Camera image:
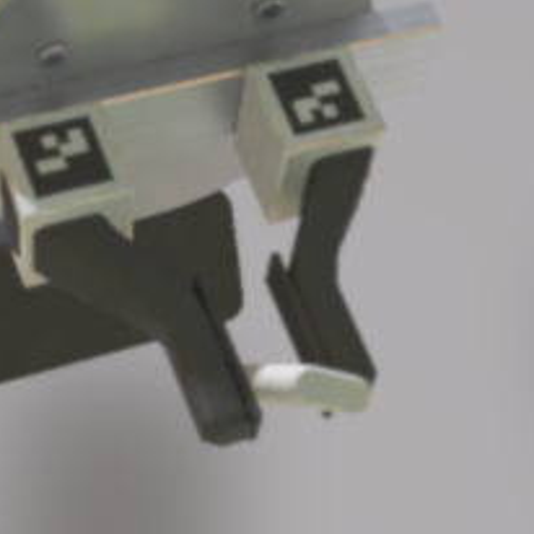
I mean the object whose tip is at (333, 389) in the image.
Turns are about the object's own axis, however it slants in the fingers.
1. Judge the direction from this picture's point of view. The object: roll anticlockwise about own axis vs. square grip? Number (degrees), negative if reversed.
-28.6

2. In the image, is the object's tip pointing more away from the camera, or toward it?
toward

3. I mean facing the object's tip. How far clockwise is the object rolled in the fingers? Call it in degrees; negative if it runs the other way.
28.6
